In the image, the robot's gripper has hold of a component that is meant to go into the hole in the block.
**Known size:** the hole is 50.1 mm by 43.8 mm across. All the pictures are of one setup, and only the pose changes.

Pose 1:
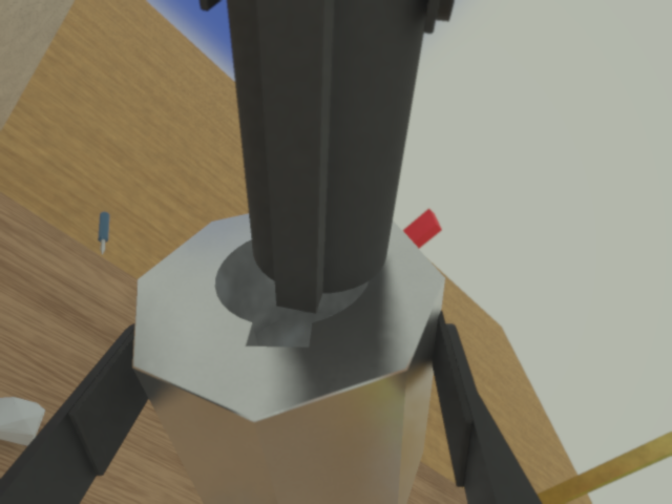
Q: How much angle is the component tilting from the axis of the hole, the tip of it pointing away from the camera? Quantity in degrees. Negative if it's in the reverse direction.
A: 5.2
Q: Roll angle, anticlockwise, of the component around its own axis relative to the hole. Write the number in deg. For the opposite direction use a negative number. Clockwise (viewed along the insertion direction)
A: -8.7
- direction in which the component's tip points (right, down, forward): [-0.05, 0.76, 0.65]

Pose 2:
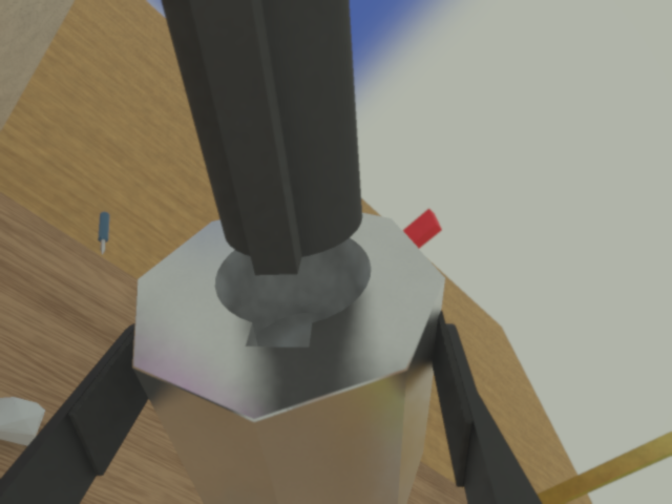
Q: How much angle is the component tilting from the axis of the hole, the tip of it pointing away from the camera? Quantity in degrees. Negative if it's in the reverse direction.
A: -3.3
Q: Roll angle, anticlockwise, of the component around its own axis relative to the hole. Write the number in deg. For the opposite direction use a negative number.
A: -0.8
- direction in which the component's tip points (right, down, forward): [0.09, 0.84, 0.54]

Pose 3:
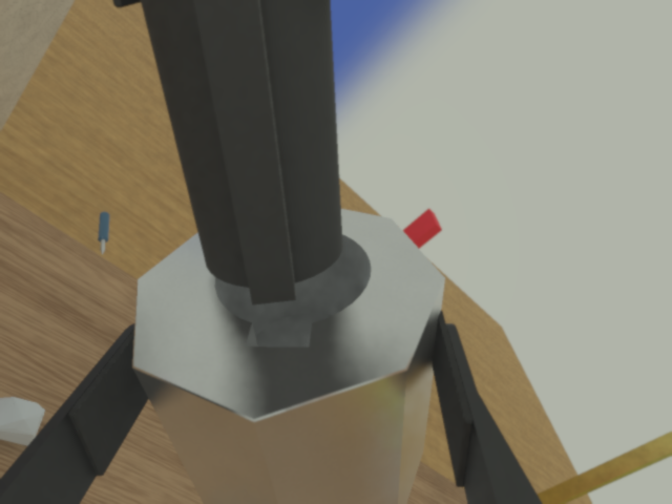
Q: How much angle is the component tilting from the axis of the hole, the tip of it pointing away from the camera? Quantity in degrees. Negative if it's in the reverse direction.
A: -5.2
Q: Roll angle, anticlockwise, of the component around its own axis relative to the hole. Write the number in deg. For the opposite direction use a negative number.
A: 10.1
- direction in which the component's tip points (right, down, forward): [0.05, 0.86, 0.51]

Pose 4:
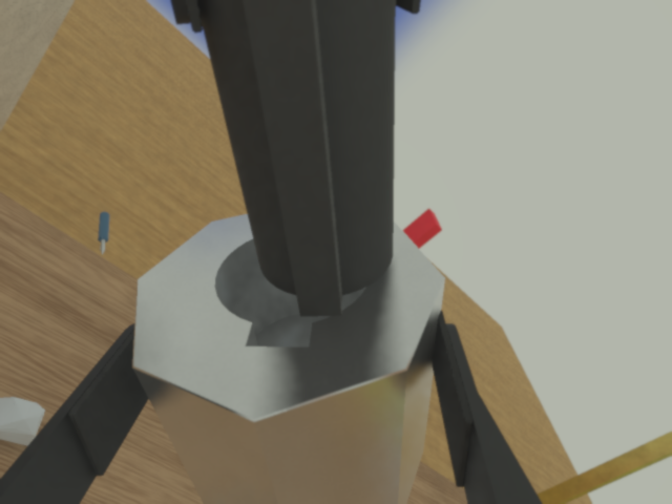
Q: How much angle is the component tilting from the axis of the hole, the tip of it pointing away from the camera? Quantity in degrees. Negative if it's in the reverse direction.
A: 1.5
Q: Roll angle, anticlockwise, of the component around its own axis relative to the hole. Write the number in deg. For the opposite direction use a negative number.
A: 1.3
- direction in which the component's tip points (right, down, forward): [0.08, 0.79, 0.61]
